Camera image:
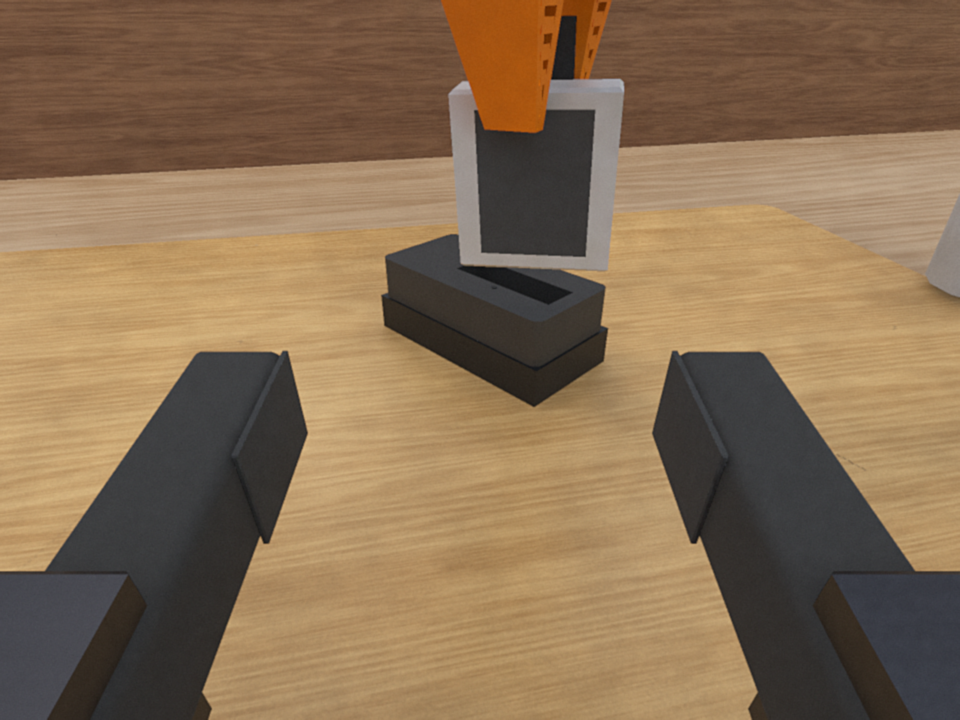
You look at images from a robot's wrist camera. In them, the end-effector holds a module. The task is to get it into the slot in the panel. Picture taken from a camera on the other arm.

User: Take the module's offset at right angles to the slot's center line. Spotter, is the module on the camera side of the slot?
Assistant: Yes
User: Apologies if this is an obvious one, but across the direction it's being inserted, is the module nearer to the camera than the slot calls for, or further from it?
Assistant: nearer
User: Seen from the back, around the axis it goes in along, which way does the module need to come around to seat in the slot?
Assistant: Clockwise
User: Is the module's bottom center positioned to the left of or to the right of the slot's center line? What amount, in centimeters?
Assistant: Right, 0.76 cm
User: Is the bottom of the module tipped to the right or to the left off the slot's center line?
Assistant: Right
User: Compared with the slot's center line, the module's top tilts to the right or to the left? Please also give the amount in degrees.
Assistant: Left, 2°
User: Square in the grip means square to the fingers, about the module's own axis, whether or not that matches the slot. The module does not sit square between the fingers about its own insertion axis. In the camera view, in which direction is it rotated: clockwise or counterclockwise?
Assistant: Counterclockwise
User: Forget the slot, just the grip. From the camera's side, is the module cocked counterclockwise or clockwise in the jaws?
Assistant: counterclockwise
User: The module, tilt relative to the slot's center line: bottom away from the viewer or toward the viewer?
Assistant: Away
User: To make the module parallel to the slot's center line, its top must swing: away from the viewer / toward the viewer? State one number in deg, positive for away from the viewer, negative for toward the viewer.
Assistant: 4
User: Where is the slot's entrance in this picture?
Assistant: [512, 279]
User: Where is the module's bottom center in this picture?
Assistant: [535, 260]
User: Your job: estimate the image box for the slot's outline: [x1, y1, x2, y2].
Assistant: [456, 258, 573, 305]
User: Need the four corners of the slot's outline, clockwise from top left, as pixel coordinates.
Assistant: [456, 268], [481, 258], [573, 292], [548, 305]
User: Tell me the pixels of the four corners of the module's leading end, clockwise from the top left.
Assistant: [472, 250], [604, 255], [604, 271], [464, 265]
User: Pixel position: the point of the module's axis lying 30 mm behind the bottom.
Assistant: [535, 165]
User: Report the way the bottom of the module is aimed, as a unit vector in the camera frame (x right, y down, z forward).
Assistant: [0.05, 0.82, 0.58]
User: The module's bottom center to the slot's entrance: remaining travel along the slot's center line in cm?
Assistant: 1.89 cm
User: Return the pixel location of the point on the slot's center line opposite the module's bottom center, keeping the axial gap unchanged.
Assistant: [513, 231]
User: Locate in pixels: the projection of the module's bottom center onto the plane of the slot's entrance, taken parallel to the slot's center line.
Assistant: [532, 313]
